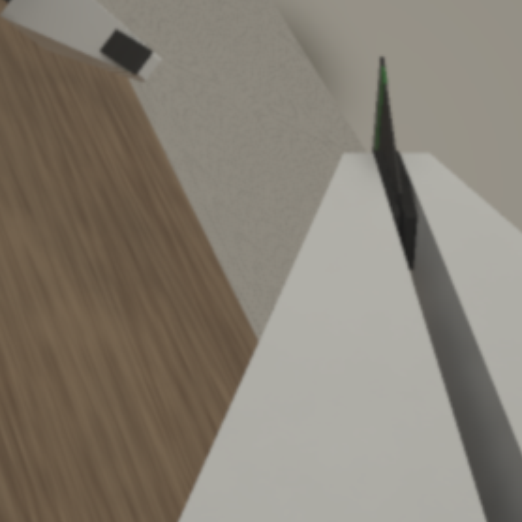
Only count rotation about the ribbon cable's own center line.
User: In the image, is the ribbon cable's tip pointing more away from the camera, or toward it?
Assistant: Away
